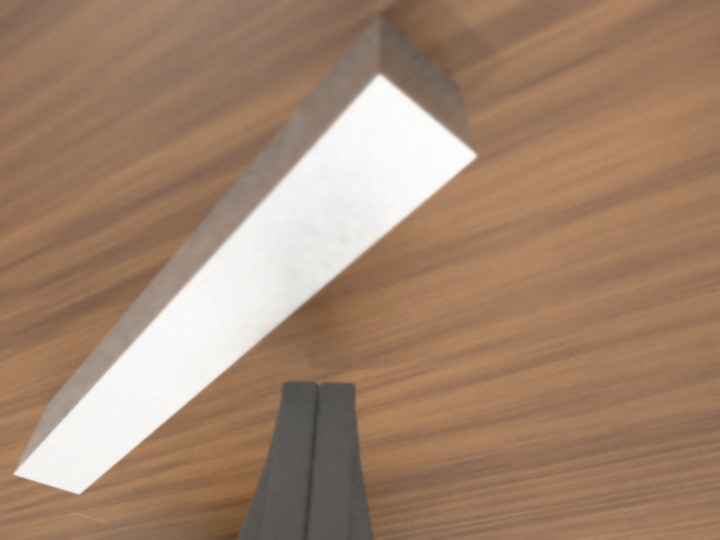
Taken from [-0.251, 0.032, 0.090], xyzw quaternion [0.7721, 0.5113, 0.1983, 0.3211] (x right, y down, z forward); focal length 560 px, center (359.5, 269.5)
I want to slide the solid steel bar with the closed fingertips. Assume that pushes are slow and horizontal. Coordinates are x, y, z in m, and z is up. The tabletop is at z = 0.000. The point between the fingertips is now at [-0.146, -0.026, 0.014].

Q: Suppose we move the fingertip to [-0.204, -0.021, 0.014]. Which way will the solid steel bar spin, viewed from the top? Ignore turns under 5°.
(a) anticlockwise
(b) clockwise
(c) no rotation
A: a

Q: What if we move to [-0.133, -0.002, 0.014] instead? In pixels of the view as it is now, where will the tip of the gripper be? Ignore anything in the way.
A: [432, 407]

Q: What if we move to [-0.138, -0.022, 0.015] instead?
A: [349, 416]

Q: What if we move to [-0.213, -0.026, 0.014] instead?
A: [145, 197]

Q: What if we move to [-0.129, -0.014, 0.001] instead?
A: [390, 383]

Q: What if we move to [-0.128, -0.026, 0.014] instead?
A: [350, 435]
